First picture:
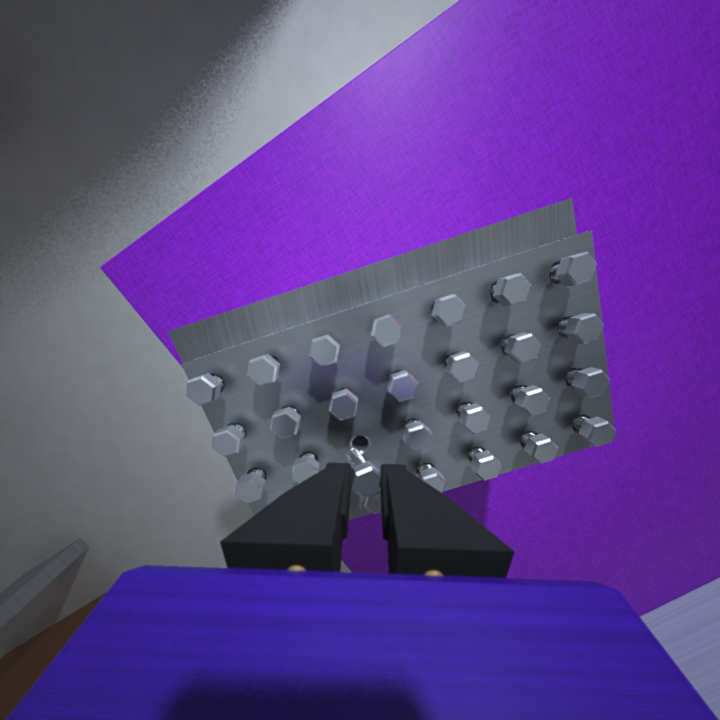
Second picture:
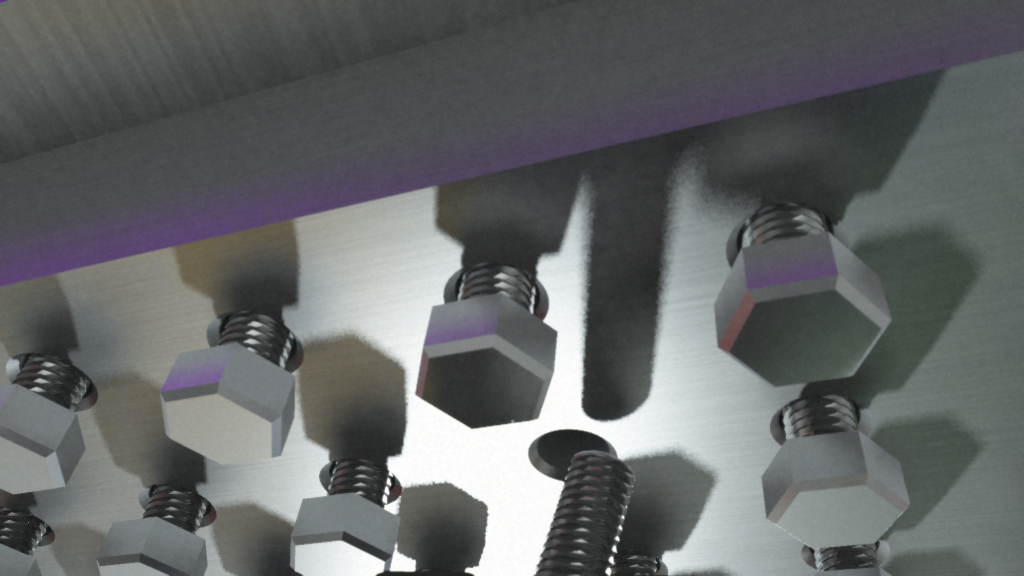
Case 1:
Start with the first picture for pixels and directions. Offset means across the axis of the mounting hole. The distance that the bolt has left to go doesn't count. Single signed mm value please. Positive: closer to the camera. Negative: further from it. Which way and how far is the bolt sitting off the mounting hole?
-3.6
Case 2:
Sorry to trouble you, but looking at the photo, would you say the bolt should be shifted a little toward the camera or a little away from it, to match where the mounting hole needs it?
toward
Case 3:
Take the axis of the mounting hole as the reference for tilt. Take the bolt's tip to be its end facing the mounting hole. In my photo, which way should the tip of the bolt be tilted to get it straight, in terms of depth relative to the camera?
Toward the camera
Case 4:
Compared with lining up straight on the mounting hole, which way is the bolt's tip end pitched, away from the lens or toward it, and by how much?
Away from the lens, 5°
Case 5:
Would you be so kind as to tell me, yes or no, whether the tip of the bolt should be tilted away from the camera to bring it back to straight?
No
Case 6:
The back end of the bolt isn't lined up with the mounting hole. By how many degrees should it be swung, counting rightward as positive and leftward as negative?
-13°
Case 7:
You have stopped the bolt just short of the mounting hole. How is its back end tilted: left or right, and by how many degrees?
Right, 13°
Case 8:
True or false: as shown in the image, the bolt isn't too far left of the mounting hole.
False
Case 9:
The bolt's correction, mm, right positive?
3.9 mm
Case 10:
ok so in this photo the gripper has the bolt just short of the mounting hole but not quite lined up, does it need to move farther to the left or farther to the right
farther to the right
